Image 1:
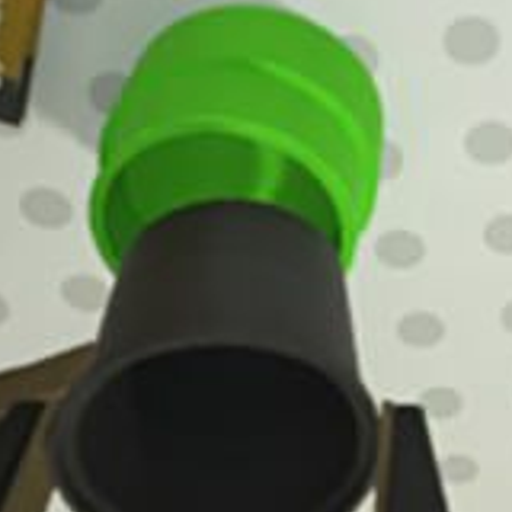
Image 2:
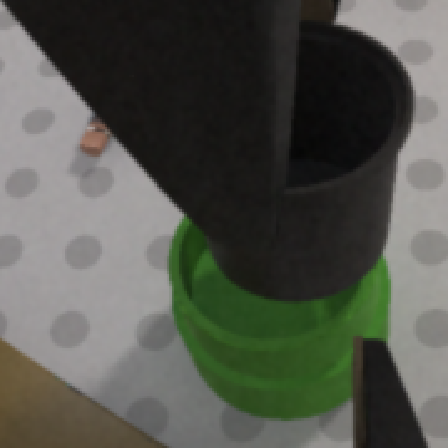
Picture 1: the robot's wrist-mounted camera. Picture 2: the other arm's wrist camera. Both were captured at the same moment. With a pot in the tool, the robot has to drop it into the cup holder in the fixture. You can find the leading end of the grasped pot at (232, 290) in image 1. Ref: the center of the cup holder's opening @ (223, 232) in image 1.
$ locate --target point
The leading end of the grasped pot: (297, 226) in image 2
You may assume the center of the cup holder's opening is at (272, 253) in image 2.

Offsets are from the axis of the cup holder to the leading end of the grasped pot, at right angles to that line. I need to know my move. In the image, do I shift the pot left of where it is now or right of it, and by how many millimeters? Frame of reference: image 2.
Left of it, 5 mm
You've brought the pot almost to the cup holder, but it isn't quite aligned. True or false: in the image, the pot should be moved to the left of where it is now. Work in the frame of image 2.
True
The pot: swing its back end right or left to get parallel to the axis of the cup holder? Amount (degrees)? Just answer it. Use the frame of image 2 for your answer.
2° left
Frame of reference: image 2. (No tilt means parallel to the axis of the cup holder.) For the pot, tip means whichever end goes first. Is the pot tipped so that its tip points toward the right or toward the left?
Its tip points toward the left.
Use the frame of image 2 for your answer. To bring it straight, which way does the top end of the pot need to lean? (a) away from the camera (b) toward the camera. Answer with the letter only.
b
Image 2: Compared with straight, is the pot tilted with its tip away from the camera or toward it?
It's tilted with its tip toward the camera.
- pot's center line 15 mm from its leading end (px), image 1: (226, 370)
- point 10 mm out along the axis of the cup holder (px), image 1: (209, 280)
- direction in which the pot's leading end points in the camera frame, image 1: [-0.12, -0.52, 0.84]
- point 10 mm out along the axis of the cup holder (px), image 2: (265, 221)
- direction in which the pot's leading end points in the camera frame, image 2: [0.03, 0.72, 0.70]
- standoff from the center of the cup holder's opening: 7 mm
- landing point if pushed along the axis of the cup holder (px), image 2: (300, 246)
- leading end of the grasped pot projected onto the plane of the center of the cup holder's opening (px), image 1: (241, 258)
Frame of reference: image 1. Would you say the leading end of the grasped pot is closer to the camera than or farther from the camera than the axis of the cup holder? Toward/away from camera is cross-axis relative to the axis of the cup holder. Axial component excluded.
farther
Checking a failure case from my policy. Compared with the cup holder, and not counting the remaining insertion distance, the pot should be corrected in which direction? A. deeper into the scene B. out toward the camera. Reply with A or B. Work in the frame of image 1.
B
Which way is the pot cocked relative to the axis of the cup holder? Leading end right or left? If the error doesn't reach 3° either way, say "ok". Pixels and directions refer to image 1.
left
